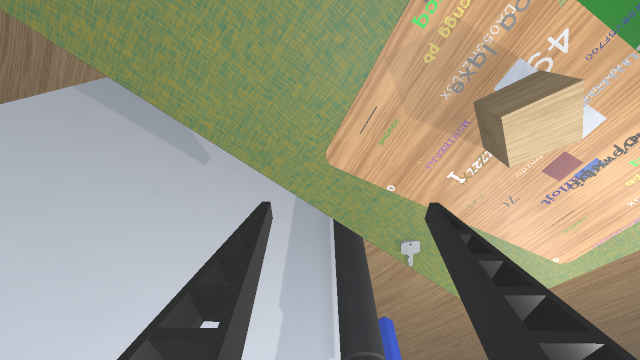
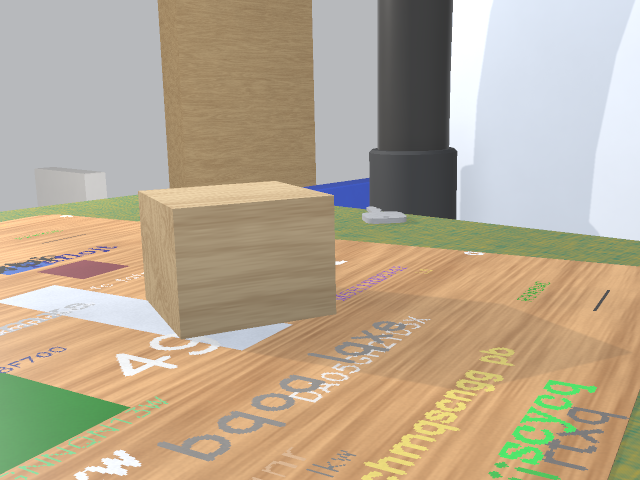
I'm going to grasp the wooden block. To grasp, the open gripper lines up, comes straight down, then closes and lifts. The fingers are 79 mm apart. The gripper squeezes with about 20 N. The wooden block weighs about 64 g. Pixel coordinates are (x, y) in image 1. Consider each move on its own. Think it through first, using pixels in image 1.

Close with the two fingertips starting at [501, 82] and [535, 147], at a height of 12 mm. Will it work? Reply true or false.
Way in: clear.
The fingers overlap it by 28 mm from their tips.
Width at the pads: 56 mm
Once gripped, the pads press on it about 15° from head-on.
Weight: about 64 g
Center of mass: [524, 120], 1 mm horizontally from the middle of where it's gripped
The pads can hold that.
Answer: true

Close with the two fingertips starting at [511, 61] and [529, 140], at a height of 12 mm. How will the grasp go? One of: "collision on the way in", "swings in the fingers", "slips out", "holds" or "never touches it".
Way in: clear.
The fingers overlap it by 28 mm from their tips.
Width at the pads: 50 mm
Once gripped, the pads press on it head-on.
Weight: about 64 g
Center of mass: [524, 120], 4 mm horizontally from the middle of where it's gripped
The pads can hold that.
Answer: holds

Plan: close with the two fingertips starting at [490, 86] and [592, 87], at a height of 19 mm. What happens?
Way in: clear.
The fingers overlap it by 21 mm from their tips.
They meet a corner or a slope.
That's too steep for friction to hold.
Answer: It slips out as the fingers close.

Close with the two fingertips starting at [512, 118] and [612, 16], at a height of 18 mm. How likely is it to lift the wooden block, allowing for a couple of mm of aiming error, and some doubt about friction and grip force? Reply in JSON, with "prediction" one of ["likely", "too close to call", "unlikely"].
Way in: a finger hits the wooden block at [521, 129].
Answer: {"prediction": "unlikely"}

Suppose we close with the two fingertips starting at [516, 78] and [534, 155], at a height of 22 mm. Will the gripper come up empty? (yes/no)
Way in: clear.
The fingers overlap it by 18 mm from their tips.
Width at the pads: 52 mm
Once gripped, the pads press on it about 5° from head-on.
Weight: about 64 g
Center of mass: [524, 120], 1 mm horizontally from the middle of where it's gripped
The pads can hold that.
Answer: no

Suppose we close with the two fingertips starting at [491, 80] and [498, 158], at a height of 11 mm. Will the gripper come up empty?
Way in: clear.
The fingers overlap it by 28 mm from their tips.
Width at the pads: 51 mm
Once gripped, the pads press on it head-on.
Weight: about 64 g
Center of mass: [524, 120], 18 mm horizontally from the middle of where it's gripped
The pads can hold that.
Answer: No

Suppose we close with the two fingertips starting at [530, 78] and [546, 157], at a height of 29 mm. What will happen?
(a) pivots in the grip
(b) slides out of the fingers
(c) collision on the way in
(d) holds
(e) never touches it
Way in: clear.
The fingers overlap it by 11 mm from their tips.
Width at the pads: 51 mm
Once gripped, the pads press on it about 5° from head-on.
Weight: about 64 g
Center of mass: [524, 120], 5 mm horizontally from the middle of where it's gripped
The pads can hold that.
Answer: d

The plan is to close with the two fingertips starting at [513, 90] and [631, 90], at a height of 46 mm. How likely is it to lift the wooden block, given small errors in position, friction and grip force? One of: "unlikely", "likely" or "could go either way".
Way in: clear.
Between the pads: nothing. They close 6 mm short of it.
Answer: unlikely
